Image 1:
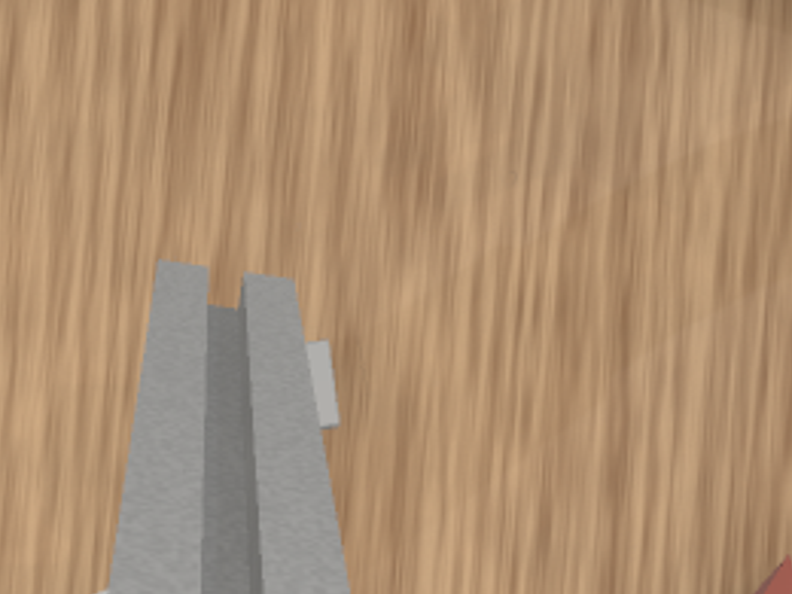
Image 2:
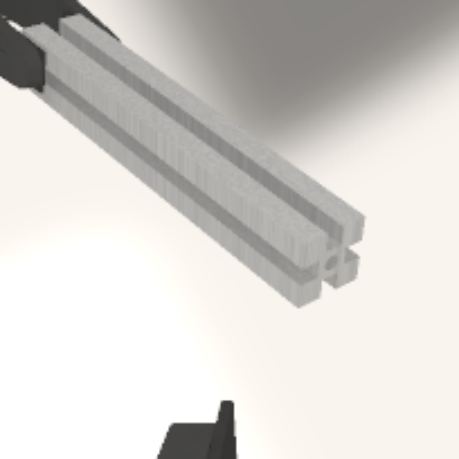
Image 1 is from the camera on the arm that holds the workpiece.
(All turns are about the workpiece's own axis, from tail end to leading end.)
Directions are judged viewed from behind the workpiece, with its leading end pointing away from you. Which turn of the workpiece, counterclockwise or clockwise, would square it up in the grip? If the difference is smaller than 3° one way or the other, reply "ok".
Counterclockwise

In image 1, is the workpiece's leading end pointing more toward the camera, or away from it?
Away

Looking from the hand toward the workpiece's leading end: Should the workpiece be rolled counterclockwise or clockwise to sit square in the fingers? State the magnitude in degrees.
Counterclockwise, 8°

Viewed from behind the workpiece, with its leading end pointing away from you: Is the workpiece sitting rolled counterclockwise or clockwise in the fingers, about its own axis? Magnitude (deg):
Clockwise, 8°

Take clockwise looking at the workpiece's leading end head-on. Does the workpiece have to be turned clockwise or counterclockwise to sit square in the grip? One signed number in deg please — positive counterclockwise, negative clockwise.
-8
